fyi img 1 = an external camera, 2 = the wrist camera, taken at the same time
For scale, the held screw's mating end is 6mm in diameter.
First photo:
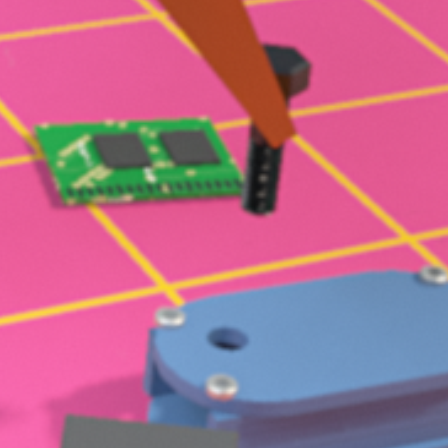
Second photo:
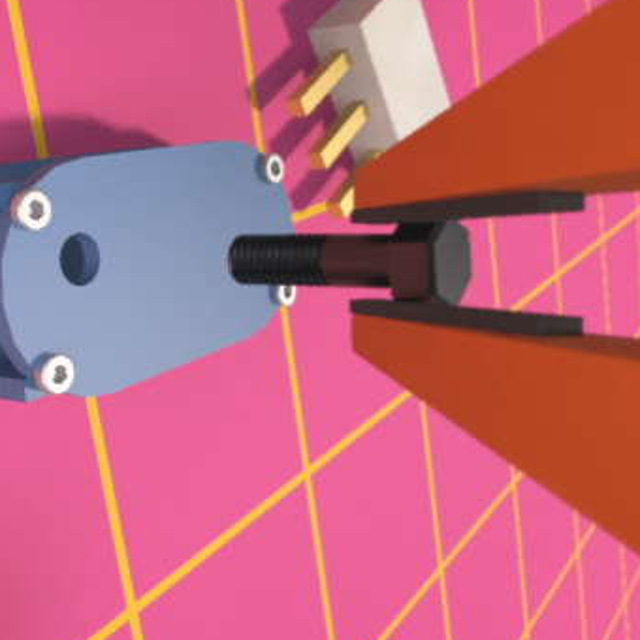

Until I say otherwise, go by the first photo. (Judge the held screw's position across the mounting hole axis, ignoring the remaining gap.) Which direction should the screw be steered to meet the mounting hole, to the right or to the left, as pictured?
It should be steered to the left.

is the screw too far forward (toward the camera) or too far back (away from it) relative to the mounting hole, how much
too far back, 1.0 mm

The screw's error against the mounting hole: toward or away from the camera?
Away

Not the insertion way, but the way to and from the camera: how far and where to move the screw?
1.0 mm closer to the camera
